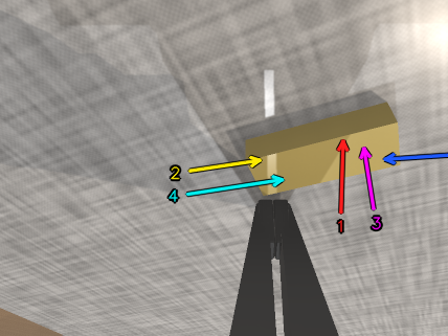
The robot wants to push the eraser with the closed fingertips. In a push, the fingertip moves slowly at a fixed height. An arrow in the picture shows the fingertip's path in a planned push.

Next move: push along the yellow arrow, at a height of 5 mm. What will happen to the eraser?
It slides along with almost no turn.
